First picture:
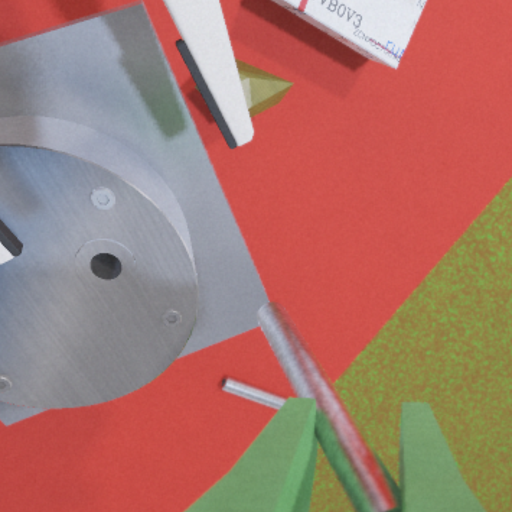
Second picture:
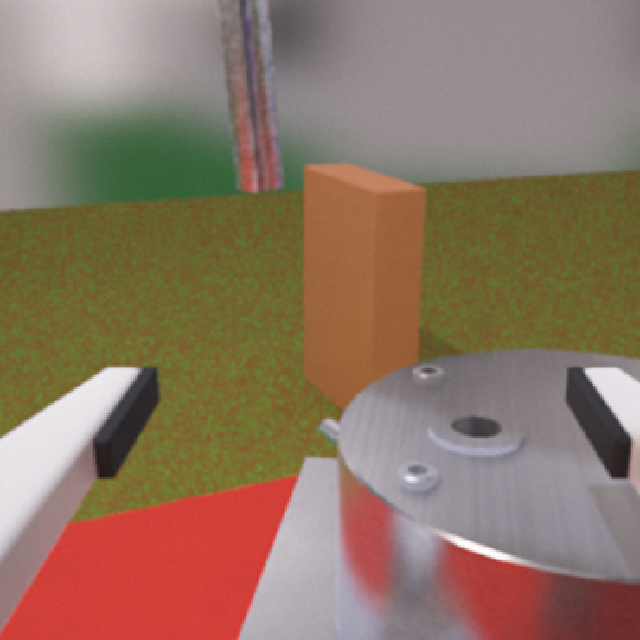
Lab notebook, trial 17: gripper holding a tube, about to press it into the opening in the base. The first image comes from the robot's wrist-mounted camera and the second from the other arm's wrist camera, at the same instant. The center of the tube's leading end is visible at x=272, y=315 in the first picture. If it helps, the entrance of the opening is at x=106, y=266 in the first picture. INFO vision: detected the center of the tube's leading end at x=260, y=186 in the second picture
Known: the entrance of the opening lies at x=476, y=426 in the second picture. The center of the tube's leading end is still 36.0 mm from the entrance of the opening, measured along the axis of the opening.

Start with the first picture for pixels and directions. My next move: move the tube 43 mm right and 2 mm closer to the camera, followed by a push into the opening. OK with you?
No. That move goes the wrong way. Tilt the tube's back end 3 degrees left and 5 degrees farther from the camera, pivoting on its tip. Move the tube 43 mm left and 2 mm closer to the camera. Then push it straight in.
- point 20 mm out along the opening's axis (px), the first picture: x=102, y=296
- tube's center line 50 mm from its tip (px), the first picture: x=327, y=413
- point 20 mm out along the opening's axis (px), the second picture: x=485, y=313
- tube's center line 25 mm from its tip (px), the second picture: x=245, y=32
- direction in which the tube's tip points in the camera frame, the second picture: [0.05, 0.91, 0.41]
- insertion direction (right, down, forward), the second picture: [-0.02, 0.93, 0.36]
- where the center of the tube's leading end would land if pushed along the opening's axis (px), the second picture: x=264, y=378
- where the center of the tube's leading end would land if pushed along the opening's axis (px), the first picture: x=251, y=263
